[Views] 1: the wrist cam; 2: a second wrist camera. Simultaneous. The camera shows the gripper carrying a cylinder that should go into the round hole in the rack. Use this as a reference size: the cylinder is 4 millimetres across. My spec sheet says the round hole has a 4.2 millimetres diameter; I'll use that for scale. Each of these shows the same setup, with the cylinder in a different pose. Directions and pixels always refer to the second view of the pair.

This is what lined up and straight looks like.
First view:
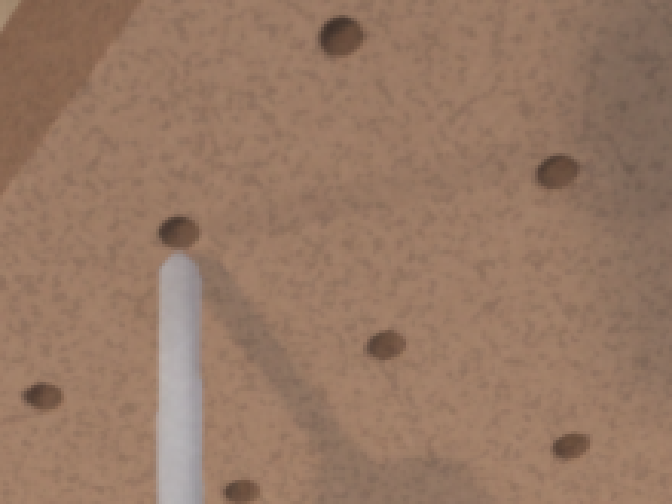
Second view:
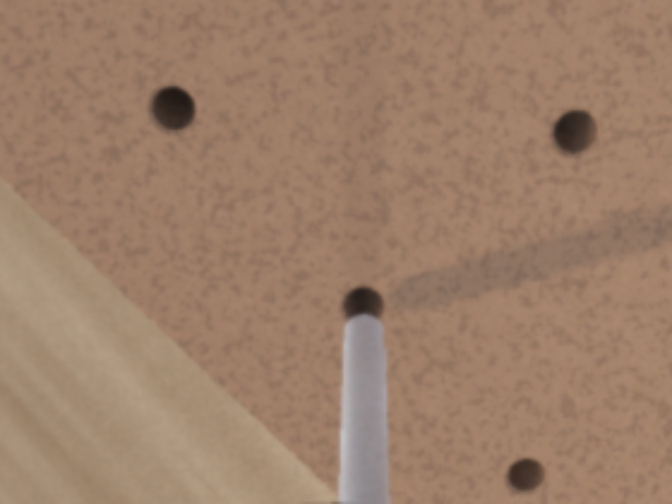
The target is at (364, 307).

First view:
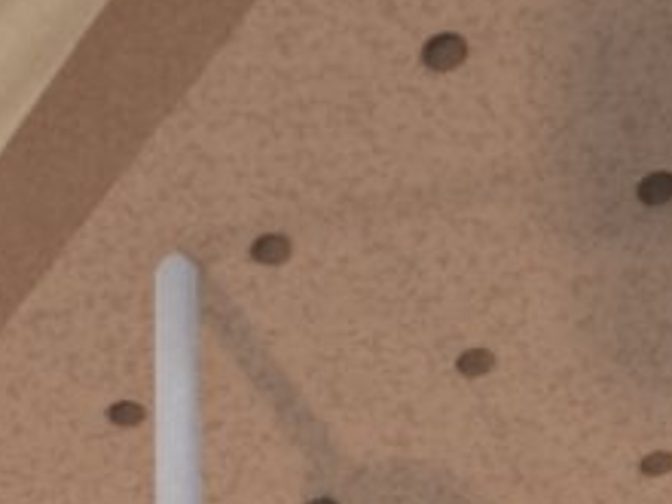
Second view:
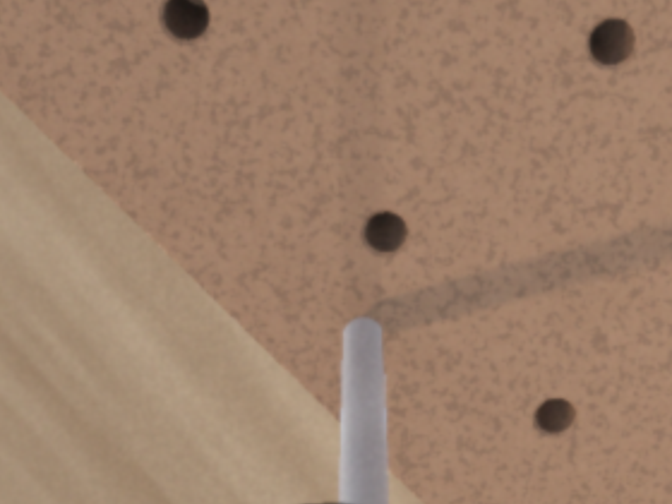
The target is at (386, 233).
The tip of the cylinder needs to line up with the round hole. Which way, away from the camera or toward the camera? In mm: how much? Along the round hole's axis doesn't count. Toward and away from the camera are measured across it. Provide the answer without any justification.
Toward, 9 mm
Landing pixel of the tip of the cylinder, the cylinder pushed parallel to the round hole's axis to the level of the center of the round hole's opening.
(363, 322)
